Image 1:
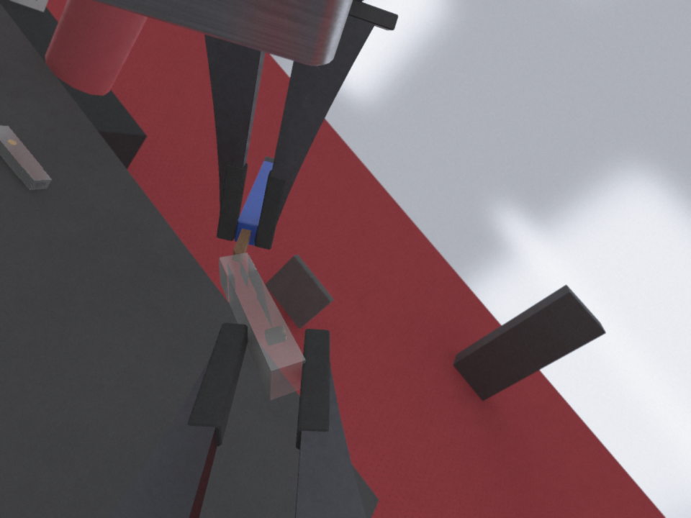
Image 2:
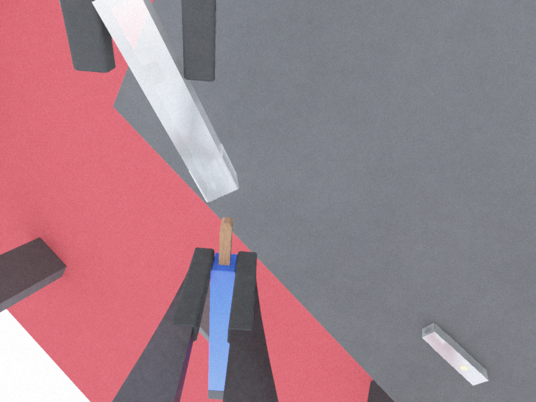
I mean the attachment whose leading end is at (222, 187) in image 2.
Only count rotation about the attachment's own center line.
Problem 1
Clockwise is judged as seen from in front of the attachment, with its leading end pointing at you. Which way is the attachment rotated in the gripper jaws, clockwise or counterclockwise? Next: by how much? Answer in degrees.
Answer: Counterclockwise, 1°
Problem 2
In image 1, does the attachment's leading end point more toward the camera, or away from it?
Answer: Away
